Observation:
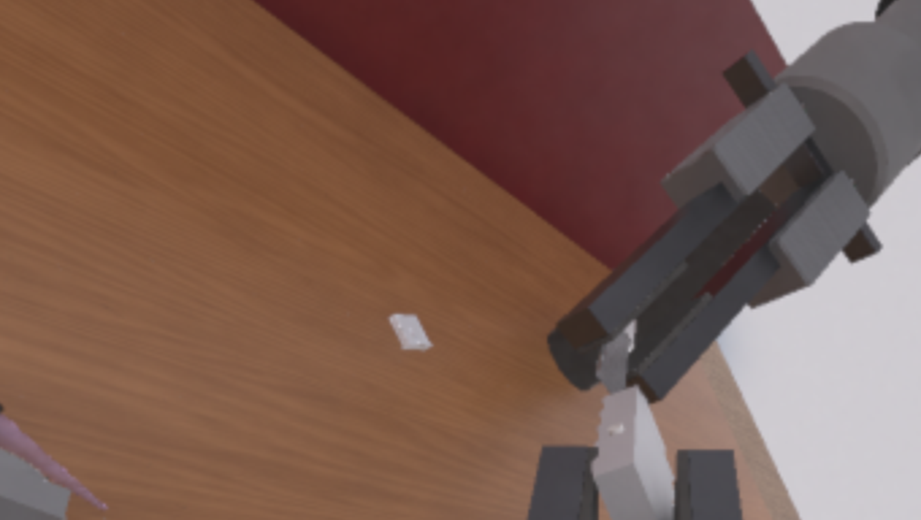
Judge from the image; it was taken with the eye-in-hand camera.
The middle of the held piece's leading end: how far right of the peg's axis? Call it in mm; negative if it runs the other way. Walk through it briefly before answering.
Leading end at (639, 425), peg at (609, 386)
Gap along the axis ≈ 1.4 mm
Pushed straight on, it lands at (639, 423)
Its miss has a component of 32.8 px right
Scale that way ≈ 3.7 px/mm
Offset = 32.8 / 3.7 = 8.9 mm
So: +8.9

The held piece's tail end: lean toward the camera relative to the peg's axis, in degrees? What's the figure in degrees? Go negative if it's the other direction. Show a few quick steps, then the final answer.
Leading end at (639, 425)
50 mm back along its center line: (636, 504)
If it were straight, that would be at (636, 504)
The difference has a component of 0.0 px toward the camera
At about 4.21 px/mm, that's 0.0 / 4.21 = 0.0 mm
Its tail end leans asin(0.0 / 50) = 0° that way
So: 0

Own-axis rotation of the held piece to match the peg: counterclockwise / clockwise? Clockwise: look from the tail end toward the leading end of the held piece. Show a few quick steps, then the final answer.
Across its leading end, its midline runs from (624, 430) to (654, 420)
Matched to the peg, that would run from (626, 434) to (652, 416)
So it's rolled about 16° clockwise
So: counterclockwise

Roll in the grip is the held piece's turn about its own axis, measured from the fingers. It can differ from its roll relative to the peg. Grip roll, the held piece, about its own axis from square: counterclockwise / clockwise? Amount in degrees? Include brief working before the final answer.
Across its leading end, its midline runs from (624, 430) to (654, 420)
Square in the fingers, that would run from (623, 425) to (655, 426)
So it's rolled about 22° counterclockwise
So: counterclockwise, 22°

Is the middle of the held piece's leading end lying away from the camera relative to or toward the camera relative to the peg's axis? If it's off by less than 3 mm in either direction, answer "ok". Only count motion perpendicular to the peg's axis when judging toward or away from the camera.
away

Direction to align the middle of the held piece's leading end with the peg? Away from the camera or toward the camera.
toward

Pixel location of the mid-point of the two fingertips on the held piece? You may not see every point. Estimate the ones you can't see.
(636, 483)

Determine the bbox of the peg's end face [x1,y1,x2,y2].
[595, 369, 624, 402]

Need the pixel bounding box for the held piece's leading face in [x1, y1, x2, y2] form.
[613, 392, 665, 458]

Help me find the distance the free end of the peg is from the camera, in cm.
23.4 cm

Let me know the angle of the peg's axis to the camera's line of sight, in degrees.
18°

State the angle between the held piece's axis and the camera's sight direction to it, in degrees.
20°

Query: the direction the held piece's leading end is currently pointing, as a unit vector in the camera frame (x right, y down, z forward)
[0.02, -0.32, 0.95]
